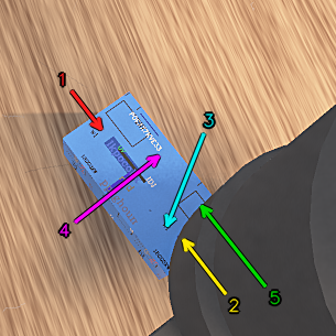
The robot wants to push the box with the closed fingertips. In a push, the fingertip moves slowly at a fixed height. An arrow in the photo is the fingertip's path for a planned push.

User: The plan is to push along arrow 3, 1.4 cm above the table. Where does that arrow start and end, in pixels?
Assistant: From (203, 134) to (167, 225)

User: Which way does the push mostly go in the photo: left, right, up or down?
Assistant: down

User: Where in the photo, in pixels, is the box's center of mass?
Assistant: (144, 187)

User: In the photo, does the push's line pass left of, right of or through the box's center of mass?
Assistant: Right of it

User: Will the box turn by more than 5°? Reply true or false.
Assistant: true
